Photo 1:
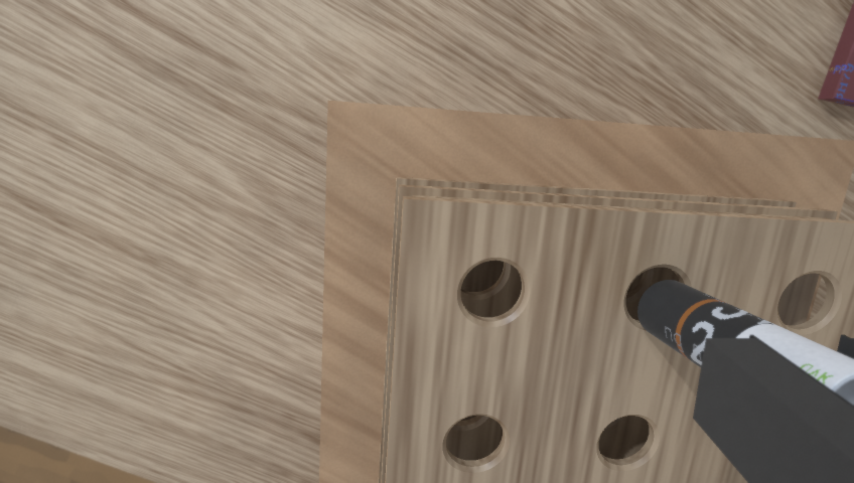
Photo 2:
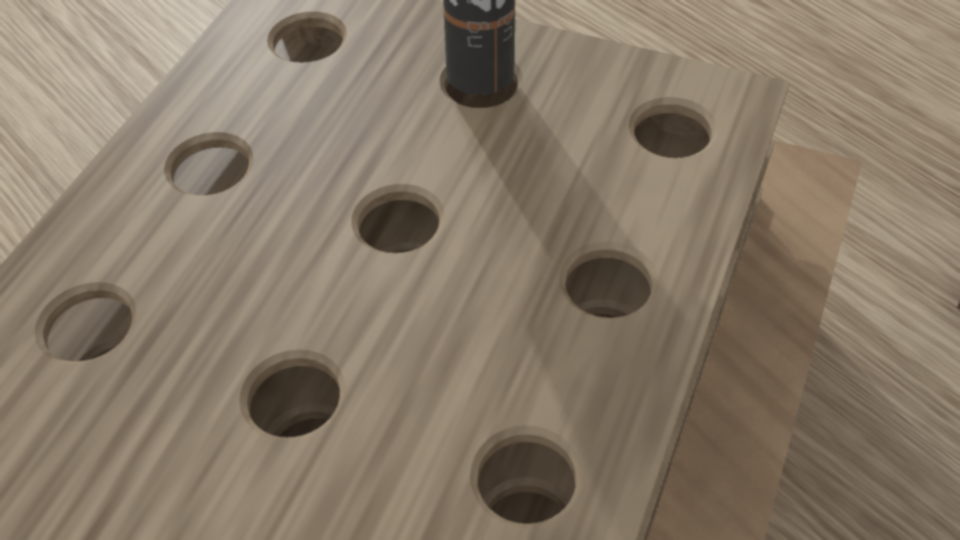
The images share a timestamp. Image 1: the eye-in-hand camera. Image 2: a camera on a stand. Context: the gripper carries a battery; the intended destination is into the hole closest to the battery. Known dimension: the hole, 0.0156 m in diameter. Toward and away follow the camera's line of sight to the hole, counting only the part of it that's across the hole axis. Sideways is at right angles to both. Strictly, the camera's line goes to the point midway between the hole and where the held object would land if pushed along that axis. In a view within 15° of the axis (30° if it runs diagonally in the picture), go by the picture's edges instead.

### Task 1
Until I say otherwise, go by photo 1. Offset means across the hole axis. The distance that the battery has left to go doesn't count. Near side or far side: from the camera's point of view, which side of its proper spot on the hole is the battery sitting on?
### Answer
Far side
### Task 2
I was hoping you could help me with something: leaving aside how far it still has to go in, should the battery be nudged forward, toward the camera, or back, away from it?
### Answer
forward
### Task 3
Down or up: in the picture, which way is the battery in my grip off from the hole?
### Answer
down
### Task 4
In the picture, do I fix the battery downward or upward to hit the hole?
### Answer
Fix it upward in the picture.
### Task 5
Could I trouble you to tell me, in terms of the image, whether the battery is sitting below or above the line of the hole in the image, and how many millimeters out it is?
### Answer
Below, 1 mm
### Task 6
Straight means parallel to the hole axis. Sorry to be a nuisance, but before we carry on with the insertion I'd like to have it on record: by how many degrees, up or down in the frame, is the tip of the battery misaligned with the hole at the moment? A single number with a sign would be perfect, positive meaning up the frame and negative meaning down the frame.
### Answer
-4°
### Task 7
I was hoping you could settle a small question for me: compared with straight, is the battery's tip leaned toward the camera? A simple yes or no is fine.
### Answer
No
